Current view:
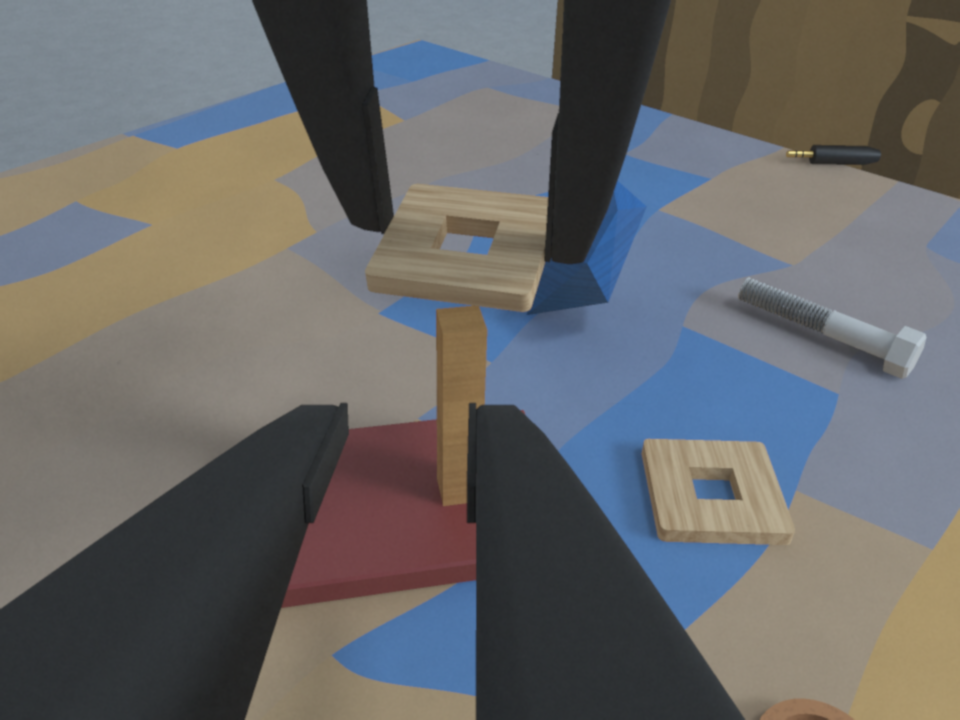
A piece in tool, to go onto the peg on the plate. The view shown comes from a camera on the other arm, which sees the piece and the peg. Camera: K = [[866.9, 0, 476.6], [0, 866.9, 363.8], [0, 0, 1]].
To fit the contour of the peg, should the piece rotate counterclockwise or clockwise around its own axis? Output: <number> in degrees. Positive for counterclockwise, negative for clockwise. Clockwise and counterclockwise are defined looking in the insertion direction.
25
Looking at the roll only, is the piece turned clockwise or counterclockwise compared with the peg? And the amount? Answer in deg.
Clockwise, 25°
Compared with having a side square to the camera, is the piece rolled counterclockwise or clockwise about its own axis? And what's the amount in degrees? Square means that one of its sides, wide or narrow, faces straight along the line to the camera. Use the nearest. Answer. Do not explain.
Clockwise, 16°
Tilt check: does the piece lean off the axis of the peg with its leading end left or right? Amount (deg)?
Right, 3°
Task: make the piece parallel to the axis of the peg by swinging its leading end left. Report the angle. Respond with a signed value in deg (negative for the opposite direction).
3
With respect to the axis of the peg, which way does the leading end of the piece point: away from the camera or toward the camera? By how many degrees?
Away, 7°
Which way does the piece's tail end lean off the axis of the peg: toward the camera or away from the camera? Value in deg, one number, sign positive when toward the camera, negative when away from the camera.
7
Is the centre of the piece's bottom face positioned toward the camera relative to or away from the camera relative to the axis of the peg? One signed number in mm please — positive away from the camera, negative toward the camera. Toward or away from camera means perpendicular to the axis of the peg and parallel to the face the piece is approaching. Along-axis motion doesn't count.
4
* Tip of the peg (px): [461, 319]
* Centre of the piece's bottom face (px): [466, 252]
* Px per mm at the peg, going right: 4.0
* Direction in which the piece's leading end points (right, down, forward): [0.04, 0.72, 0.69]
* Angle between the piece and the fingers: 9°
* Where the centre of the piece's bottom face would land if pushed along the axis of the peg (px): [465, 309]
